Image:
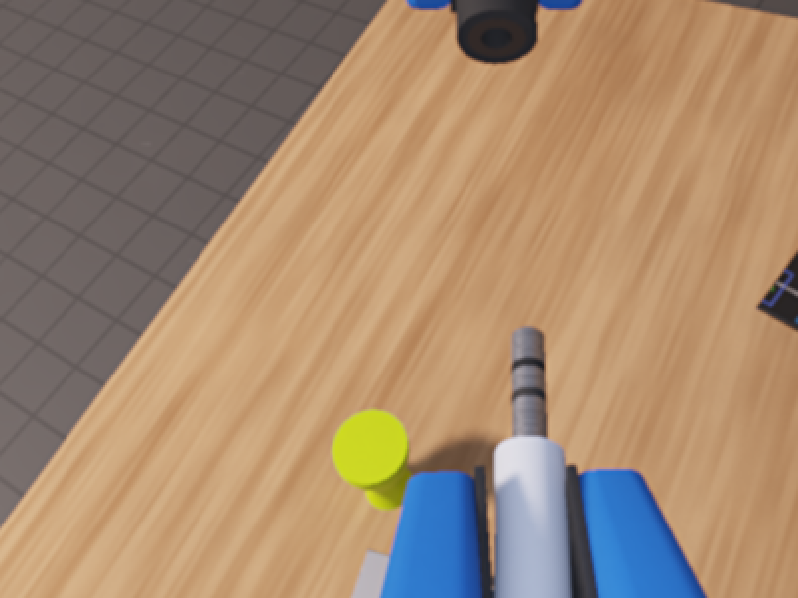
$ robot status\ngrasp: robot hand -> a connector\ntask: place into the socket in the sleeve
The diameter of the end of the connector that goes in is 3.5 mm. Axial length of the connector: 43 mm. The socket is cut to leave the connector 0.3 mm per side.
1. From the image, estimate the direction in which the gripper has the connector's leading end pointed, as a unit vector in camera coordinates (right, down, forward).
[0.06, -0.68, 0.73]
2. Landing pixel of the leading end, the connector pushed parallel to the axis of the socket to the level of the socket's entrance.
[515, 38]
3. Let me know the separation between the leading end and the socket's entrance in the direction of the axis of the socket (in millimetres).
41.0 mm
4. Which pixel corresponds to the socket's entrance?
[497, 37]
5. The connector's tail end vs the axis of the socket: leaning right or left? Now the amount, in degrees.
Left, 1°
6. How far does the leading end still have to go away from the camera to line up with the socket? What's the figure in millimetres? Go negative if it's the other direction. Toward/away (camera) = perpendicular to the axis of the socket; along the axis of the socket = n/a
-0.4
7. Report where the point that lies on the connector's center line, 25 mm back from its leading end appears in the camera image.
[532, 570]
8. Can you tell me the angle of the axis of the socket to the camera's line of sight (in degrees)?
49°
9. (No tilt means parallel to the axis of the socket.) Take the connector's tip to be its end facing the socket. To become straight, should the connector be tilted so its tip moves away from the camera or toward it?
It should be tilted so its tip moves toward the camera.
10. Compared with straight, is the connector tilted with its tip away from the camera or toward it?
It's tilted with its tip away from the camera.
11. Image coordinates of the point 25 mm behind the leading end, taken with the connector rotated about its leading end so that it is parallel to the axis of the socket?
[538, 588]
